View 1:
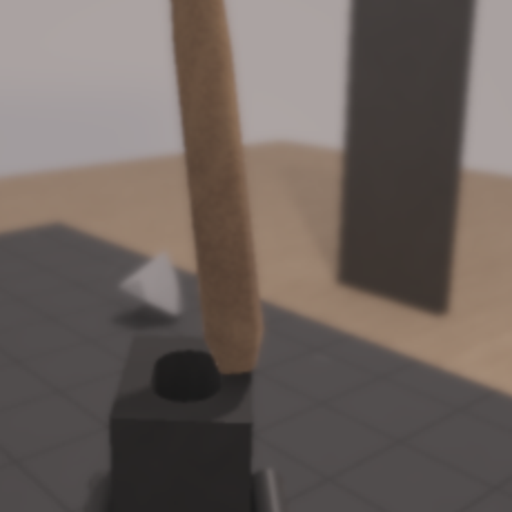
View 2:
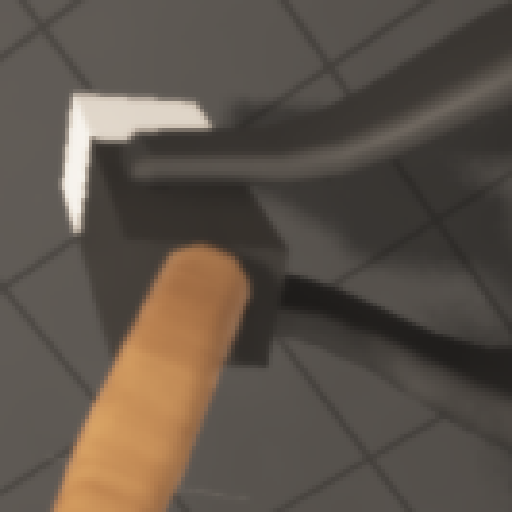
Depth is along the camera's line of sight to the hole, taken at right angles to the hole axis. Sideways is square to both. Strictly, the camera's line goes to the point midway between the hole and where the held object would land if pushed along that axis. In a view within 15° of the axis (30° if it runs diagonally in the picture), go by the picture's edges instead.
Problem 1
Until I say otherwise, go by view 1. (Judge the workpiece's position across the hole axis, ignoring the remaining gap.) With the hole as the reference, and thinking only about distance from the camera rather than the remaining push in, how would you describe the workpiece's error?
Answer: Closer to the camera than the target

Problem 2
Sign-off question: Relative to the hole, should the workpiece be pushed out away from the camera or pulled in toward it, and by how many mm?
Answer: Out away from the camera, 0.8 mm

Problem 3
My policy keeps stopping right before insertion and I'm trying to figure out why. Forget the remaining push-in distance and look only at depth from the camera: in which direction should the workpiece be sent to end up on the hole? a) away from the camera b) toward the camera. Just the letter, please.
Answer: a

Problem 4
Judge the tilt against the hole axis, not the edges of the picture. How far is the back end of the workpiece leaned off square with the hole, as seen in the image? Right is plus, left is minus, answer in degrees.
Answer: -7°

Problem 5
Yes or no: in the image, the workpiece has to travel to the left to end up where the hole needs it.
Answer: Yes

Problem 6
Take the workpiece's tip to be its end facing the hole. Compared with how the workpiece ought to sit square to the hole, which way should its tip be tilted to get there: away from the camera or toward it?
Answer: Away from the camera

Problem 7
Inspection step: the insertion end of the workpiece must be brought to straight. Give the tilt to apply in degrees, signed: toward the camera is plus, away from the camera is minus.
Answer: -22°
